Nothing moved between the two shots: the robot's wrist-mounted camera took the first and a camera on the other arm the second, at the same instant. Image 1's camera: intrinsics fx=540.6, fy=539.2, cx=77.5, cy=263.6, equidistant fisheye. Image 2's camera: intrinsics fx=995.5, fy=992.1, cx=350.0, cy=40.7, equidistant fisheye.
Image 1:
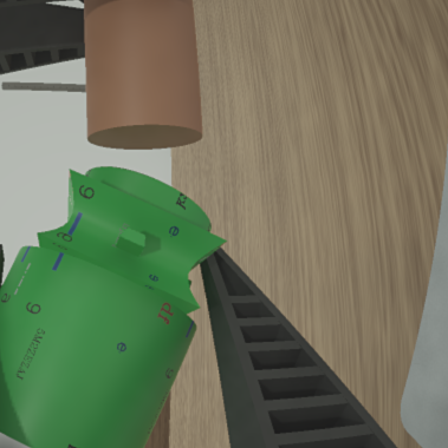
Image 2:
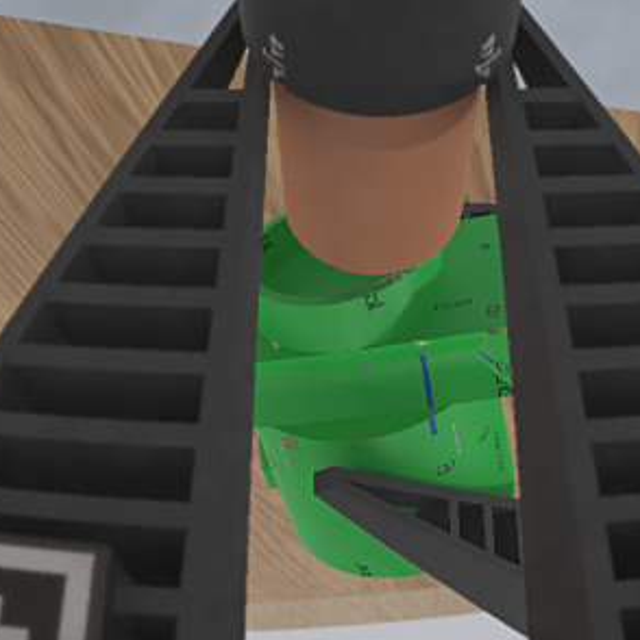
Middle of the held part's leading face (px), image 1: [147, 203]
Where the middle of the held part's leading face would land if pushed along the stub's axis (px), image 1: [145, 143]
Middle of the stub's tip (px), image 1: [145, 138]

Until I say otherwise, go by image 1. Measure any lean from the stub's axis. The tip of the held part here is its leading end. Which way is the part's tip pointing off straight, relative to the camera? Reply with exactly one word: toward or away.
away

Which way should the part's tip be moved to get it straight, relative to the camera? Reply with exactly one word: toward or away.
toward
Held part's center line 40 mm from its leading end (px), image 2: [387, 438]

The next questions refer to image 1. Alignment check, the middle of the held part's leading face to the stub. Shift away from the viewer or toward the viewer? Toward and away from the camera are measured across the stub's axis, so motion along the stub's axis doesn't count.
Toward

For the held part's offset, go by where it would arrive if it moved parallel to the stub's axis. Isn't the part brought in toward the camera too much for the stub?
No
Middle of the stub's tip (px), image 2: [373, 197]
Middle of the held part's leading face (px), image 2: [335, 243]
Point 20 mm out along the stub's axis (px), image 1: [147, 234]
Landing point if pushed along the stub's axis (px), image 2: [334, 193]
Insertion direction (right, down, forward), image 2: [0.00, -0.68, -0.73]

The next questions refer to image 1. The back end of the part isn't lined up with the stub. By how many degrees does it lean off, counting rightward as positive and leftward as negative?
-24°

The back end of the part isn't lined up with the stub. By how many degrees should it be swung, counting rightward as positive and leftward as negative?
+24°
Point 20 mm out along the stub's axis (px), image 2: [370, 271]
